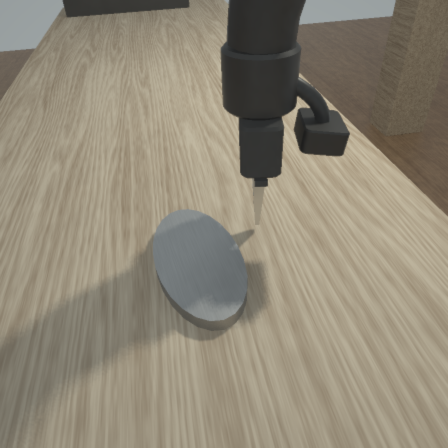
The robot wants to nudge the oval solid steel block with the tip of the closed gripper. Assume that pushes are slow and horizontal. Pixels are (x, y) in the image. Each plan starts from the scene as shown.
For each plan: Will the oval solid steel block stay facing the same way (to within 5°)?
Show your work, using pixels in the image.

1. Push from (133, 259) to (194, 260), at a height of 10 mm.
Center of mass: (198, 261)
Looking along the push, its line passes 1 mm right of the center of mass.
That leaves almost no lever to turn it.
Answer: Yes.

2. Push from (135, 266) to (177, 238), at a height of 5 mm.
Center of mass: (198, 261)
Looking along the push, its line passes 46 mm left of the center of mass.
Pushing on the left turns it clockwise.
Answer: No.

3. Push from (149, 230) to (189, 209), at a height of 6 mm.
Center of mass: (198, 261)
Looking along the push, its line passes 79 mm left of the center of mass.
Pushing on the left turns it clockwise.
Answer: No.

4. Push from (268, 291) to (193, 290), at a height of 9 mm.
Center of mass: (198, 261)
Looking along the push, its line passes 41 mm left of the center of mass.
Pushing on the left turns it clockwise.
Answer: No.

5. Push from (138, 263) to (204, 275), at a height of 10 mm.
Center of mass: (198, 261)
Looking along the push, its line passes 19 mm right of the center of mass.
Pushing on the right turns it counterclockwise.
Answer: No.

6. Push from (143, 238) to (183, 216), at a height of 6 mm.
Center of mass: (198, 261)
Looking along the push, its line passes 72 mm left of the center of mass.
Pushing on the left turns it clockwise.
Answer: No.

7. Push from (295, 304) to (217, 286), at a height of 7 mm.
Center of mass: (198, 261)
Looking along the push, its line passes 27 mm left of the center of mass.
Pushing on the left turns it clockwise.
Answer: No.

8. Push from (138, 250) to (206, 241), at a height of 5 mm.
Center of mass: (198, 261)
Looking along the push, its line passes 31 mm left of the center of mass.
Pushing on the left turns it clockwise.
Answer: No.
